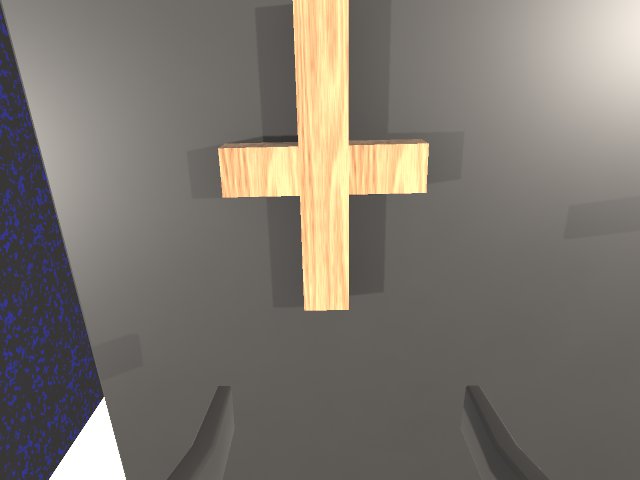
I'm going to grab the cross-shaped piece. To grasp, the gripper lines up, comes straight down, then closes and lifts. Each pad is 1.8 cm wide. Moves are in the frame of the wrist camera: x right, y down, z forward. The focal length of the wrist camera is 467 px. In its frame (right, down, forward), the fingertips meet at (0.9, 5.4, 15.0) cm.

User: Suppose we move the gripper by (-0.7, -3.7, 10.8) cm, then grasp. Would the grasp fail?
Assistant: No.

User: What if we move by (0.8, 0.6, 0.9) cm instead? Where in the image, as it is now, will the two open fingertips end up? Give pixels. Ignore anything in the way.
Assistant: (262, 415) and (478, 415)

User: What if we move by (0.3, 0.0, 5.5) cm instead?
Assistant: (263, 363) and (431, 363)
